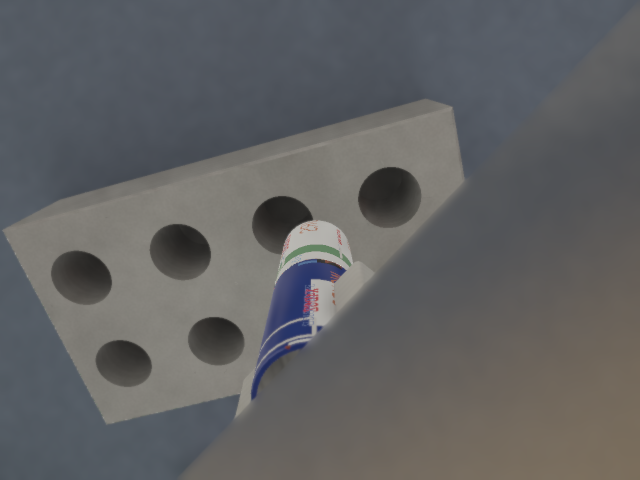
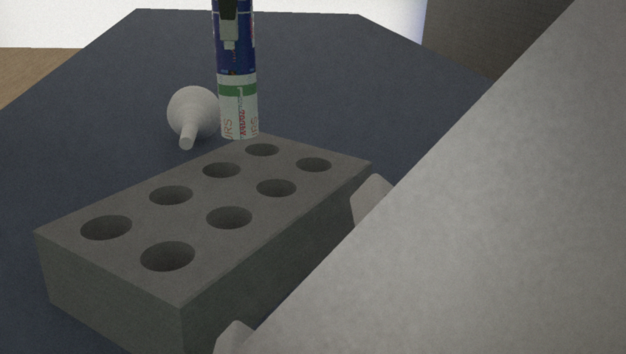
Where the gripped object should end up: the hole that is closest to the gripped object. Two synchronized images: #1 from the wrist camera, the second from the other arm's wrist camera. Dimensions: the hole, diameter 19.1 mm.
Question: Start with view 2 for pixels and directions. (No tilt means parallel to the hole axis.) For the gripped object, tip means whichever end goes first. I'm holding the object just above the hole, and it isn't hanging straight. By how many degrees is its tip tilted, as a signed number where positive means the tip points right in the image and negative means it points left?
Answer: 2.1°

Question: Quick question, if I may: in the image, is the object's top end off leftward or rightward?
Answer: It is off 2.1° leftward.

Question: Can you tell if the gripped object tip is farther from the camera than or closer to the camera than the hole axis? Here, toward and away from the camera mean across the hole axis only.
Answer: Farther

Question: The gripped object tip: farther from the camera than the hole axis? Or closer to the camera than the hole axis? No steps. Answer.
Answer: Farther

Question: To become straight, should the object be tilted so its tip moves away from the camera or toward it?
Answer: It should be tilted so its tip moves away from the camera.

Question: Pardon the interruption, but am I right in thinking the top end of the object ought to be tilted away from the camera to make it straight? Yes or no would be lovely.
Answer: No

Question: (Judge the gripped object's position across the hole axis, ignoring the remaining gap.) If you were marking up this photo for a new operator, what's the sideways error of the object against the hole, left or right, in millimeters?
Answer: Right, 10 mm

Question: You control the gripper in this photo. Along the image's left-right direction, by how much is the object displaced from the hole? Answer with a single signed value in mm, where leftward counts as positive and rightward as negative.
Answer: -10 mm

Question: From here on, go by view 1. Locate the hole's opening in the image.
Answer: (283, 226)

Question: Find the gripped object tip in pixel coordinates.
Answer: (316, 252)

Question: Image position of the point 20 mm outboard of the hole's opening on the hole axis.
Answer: (278, 250)

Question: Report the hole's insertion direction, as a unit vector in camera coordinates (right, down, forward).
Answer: [-0.01, -0.35, 0.94]

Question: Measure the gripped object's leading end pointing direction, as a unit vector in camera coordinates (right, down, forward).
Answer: [0.00, -0.30, 0.96]

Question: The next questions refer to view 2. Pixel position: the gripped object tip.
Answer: (240, 134)

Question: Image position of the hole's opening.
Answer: (221, 169)

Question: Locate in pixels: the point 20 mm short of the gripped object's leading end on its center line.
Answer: (237, 94)

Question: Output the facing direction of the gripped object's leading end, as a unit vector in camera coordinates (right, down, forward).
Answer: [0.00, 0.92, 0.40]

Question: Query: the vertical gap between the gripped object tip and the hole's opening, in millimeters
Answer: 17

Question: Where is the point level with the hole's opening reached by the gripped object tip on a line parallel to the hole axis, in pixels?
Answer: (240, 165)

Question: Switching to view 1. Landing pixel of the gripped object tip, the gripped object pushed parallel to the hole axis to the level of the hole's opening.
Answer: (316, 231)
